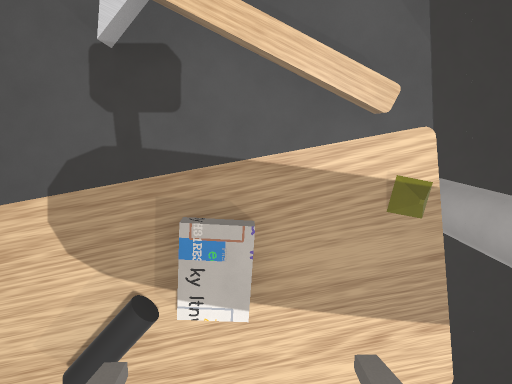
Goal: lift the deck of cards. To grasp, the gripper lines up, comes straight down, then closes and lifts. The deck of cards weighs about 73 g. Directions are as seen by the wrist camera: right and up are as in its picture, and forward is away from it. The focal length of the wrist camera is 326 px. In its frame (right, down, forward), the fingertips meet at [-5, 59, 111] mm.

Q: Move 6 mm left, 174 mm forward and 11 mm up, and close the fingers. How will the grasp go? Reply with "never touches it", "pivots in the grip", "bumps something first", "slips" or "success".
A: bumps something first

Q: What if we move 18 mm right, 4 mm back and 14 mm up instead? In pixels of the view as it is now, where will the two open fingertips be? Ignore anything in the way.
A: [177, 331] and [411, 325]
